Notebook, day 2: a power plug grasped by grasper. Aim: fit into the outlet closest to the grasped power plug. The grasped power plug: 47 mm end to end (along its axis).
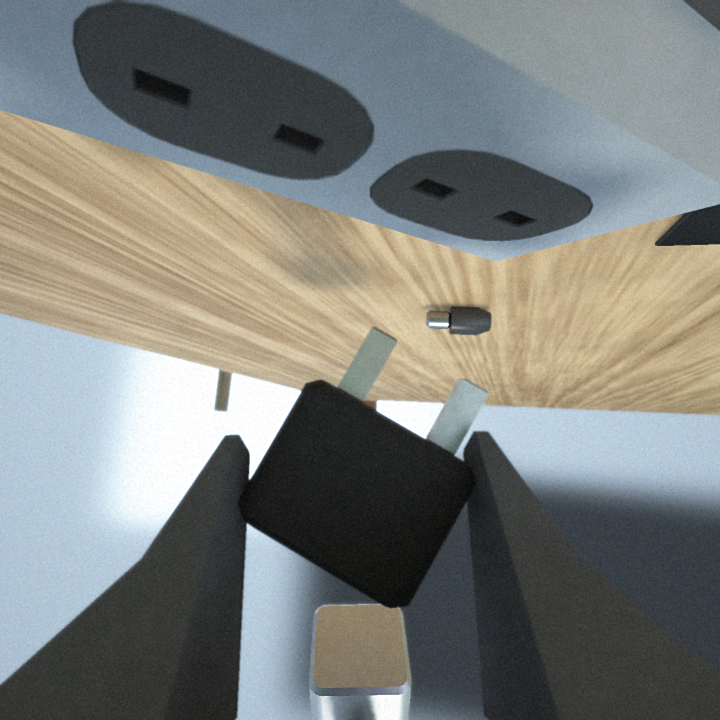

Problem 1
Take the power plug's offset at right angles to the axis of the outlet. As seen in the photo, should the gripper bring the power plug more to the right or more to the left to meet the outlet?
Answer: It should bring it more to the right.
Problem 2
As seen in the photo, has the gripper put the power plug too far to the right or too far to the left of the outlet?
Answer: It has put it too far to the left.
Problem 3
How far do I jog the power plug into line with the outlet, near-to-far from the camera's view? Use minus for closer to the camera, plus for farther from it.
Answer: -1.9 mm
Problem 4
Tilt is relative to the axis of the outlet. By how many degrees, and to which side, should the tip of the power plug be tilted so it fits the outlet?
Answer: 21.9° to the left
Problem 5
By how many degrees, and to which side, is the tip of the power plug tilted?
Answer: 21.9° to the right
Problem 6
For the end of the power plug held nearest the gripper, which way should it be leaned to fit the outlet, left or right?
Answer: right
